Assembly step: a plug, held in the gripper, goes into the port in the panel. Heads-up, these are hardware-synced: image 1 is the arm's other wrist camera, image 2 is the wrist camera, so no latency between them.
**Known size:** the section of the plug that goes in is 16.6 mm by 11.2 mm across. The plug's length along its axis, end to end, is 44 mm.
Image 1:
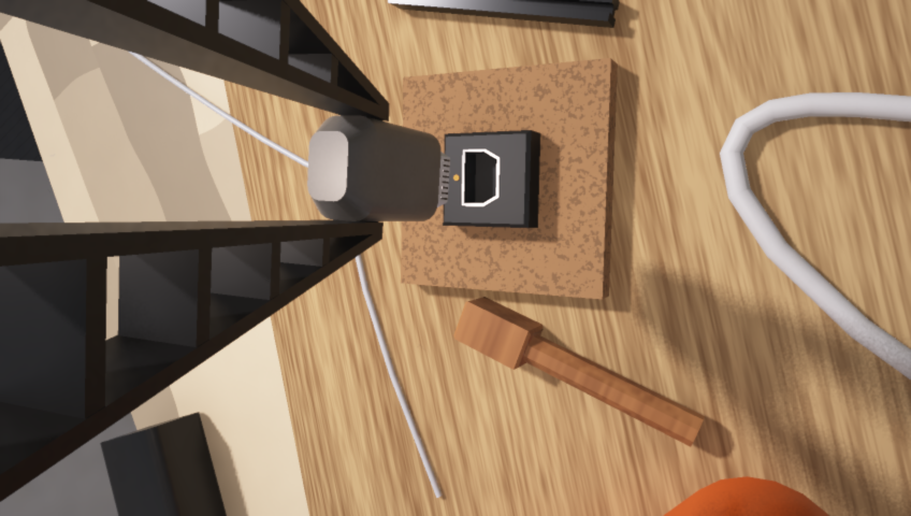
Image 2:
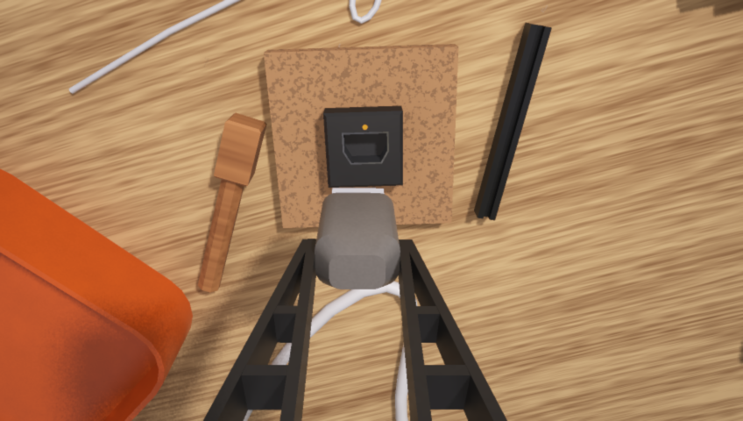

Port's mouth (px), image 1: (480,177)
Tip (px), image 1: (430,179)
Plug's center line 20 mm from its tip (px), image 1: (390,174)
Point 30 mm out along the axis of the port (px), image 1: (437,172)
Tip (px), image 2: (357,203)
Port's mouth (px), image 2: (365,148)
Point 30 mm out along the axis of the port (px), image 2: (365,174)
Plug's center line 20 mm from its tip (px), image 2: (357,230)
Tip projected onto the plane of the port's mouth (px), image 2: (359,161)
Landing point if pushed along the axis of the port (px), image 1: (495,186)

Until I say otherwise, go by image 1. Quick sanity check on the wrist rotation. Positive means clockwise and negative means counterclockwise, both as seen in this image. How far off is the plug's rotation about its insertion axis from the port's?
3°

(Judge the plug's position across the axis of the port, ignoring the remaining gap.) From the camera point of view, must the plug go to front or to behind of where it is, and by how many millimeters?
To behind, 5.7 mm

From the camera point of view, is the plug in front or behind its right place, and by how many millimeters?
In front, 5.7 mm

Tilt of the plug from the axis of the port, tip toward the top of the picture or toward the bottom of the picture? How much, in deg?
1° down

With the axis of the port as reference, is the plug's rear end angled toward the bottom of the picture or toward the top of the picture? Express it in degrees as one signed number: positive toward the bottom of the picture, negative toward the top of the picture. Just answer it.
-1
